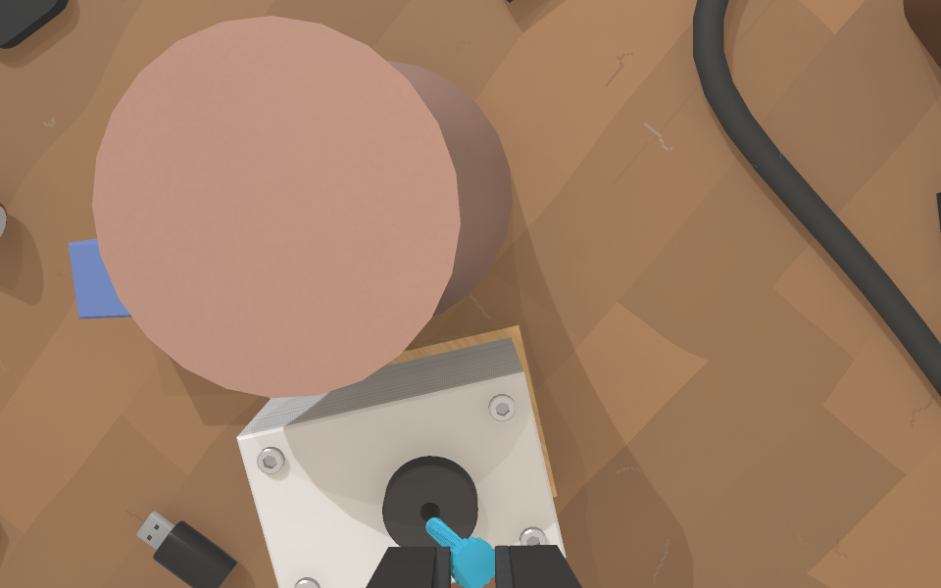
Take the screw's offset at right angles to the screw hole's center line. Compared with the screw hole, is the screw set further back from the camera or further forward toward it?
Further forward
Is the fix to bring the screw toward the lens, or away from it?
Away from the lens, 2.4 mm.
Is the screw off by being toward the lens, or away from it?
Toward the lens, 2.4 mm.
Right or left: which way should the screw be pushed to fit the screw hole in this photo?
It should be pushed to the left.
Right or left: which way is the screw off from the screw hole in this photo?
It's off to the right.
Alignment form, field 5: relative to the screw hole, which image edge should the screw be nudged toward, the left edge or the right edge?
Left edge
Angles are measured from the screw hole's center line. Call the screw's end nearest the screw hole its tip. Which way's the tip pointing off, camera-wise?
Away from the camera.
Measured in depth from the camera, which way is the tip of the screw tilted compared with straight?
Away from the camera
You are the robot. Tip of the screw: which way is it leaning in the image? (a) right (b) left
b
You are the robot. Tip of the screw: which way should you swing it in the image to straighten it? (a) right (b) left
a
